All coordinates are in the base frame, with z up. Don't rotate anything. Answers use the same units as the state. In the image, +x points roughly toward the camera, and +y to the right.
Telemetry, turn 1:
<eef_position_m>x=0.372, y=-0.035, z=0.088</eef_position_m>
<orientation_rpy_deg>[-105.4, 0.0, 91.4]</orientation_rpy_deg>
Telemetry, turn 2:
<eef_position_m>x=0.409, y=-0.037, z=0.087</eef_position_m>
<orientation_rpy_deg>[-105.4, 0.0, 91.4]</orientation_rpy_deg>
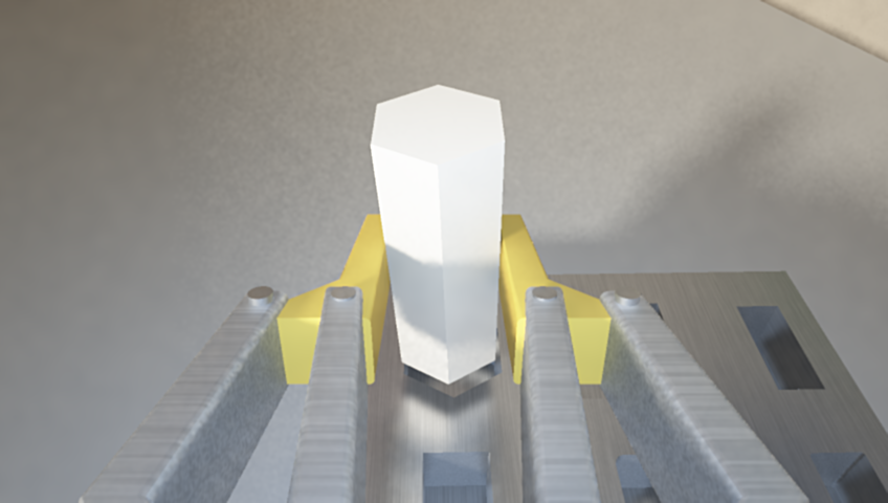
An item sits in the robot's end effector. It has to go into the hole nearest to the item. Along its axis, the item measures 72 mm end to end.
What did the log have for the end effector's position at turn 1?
x=0.372, y=-0.035, z=0.088

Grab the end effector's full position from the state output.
x=0.409, y=-0.037, z=0.087

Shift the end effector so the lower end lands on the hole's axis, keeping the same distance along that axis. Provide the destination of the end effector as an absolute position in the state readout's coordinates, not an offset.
x=0.406, y=-0.036, z=0.087

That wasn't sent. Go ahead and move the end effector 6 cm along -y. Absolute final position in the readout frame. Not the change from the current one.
x=0.409, y=-0.097, z=0.087
